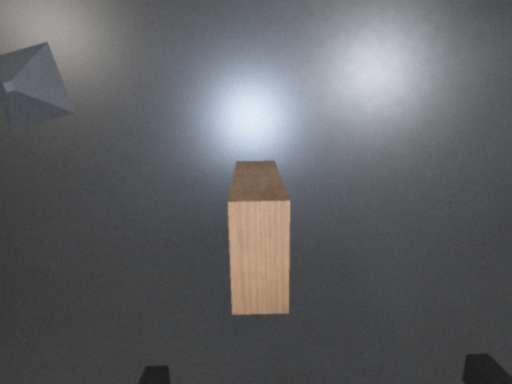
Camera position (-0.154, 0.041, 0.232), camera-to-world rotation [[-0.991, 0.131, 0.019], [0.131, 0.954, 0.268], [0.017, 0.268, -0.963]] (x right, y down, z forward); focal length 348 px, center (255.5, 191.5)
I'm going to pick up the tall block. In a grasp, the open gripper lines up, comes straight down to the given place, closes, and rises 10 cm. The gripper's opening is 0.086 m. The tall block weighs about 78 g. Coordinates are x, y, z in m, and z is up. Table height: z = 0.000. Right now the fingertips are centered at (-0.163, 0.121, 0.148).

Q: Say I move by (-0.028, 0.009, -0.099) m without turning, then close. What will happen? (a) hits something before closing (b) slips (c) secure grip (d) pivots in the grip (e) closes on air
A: a

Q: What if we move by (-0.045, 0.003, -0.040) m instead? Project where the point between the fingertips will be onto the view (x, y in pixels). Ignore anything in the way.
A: (411, 290)

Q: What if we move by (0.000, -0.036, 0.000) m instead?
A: (305, 260)

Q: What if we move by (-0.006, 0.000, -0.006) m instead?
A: (334, 356)
